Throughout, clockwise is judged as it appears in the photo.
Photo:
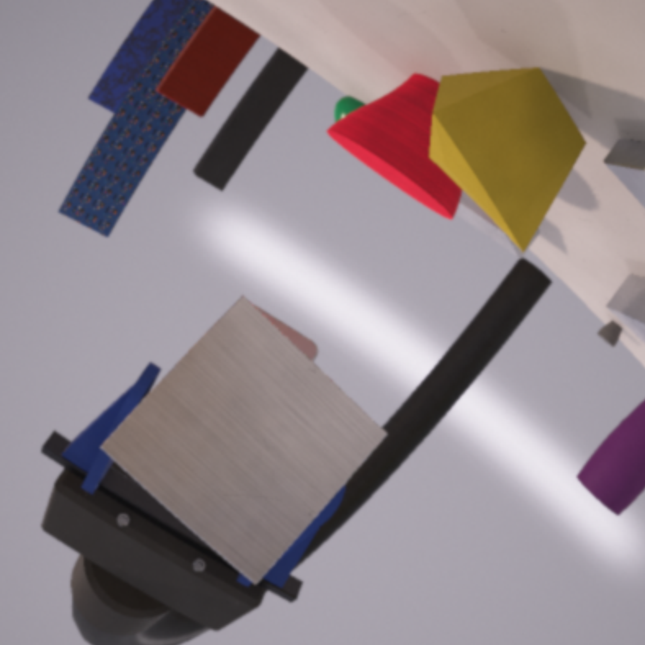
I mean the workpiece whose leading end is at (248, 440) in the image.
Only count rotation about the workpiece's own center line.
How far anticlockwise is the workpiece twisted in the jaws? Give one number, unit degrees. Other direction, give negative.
-10

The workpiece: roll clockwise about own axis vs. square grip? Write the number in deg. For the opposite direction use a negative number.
10
